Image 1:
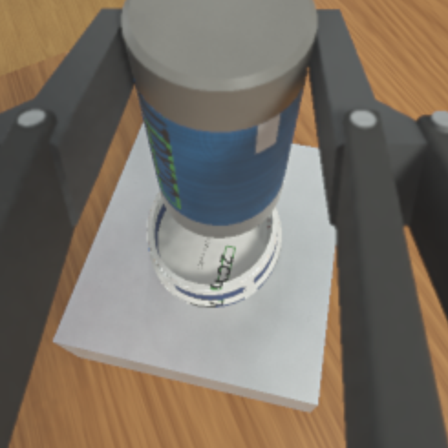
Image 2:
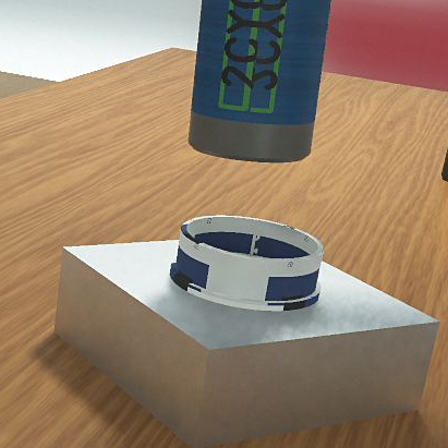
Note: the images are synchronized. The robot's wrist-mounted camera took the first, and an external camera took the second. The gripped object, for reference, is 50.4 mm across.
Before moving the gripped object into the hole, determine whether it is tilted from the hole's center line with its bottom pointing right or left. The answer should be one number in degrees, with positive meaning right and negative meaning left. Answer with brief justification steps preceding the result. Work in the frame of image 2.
Bottom at [248, 151]
50 mm back along its center line: [262, 26]
If it were straight, that would be at [268, 28]
The difference has a component of 5.8 px left
At about 2.54 px/mm, that's 5.8 / 2.54 = 2.3 mm
Its upper end leans asin(2.3 / 50) = 3° that way, so its bottom points right
So: 3
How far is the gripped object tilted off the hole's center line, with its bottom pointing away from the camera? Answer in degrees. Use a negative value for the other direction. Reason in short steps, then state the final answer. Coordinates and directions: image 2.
If it were straight, the gripped object would be seen about 78° from end-on
It's seen about 81° from end-on
Its upper end leans 81 - 78 = 3° away from the camera, so its bottom points towards the camera
So: -3
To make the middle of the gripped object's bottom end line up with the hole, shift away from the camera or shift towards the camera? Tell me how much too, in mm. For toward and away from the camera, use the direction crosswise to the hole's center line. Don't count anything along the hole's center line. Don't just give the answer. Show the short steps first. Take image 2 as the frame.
Image 2: bottom at [248, 151], hole at [252, 236]
Image 1: bottom at [221, 178], hole at [212, 220]
Let g be the gap along the axis, d the offset away from image 2's camera, and s the offset to the right in image 2
s ≈ -7.4 mm
In image 2 it looks 34.3 mm out along the axis: 0.96 g + 0.28 d = 34.3
In image 1 it looks 15.1 mm out along the axis: 0.36 g - 0.85 d - 0.39 s = 15.1
Solving: g = 35.5 mm, d = 0.7 mm
So: Towards, 0.7 mm
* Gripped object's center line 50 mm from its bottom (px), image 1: [221, 114]
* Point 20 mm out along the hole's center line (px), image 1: [209, 203]
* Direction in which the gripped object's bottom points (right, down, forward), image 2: [-0.07, 0.95, 0.32]
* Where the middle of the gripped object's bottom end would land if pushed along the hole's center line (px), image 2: [234, 233]
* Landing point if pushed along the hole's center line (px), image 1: [226, 211]
